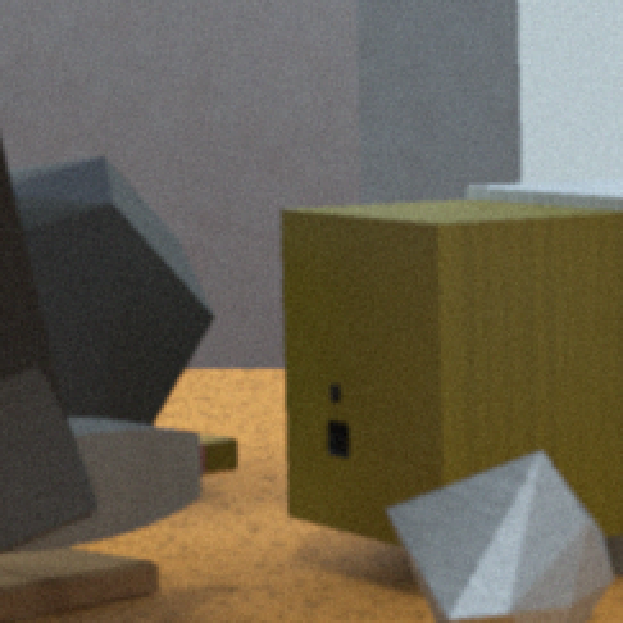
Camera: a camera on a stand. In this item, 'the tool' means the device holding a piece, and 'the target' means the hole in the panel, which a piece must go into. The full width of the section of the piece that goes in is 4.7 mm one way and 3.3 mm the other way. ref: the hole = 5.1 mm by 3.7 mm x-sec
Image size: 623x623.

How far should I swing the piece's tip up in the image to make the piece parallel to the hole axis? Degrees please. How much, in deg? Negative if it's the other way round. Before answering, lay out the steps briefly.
Tip at (222, 452)
10 mm back along its center line: (138, 465)
If it were straight, that would be at (122, 462)
The difference has a component of 4.5 px down in the image
At about 10.53 px/mm, that's 4.5 / 10.53 = 0.4 mm
Its rear end leans asin(0.4 / 10) = 2° that way, so its tip points up in the image
Final answer: -2
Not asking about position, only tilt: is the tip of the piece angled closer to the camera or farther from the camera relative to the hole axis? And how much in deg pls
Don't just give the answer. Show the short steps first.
If it were straight, the piece would be seen about 66° from end-on
It's seen about 50° from end-on
Its rear end leans 66 - 50 = 16° closer to the camera, so its tip points farther from the camera
Final answer: 16° farther
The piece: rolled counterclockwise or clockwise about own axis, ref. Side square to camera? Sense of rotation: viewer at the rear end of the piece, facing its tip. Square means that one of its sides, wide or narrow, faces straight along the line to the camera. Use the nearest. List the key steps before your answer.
Across its tip, its midline runs from (222, 435) to (222, 468)
Square to the camera, that would run from (220, 435) to (225, 468)
So it's rolled about 11° clockwise
Final answer: Clockwise
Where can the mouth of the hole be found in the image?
(338, 439)
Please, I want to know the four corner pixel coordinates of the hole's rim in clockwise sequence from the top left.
(326, 418), (349, 423), (350, 460), (327, 454)
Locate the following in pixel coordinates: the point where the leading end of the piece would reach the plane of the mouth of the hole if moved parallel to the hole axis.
(342, 439)
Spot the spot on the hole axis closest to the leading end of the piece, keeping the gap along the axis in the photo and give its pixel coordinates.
(217, 451)
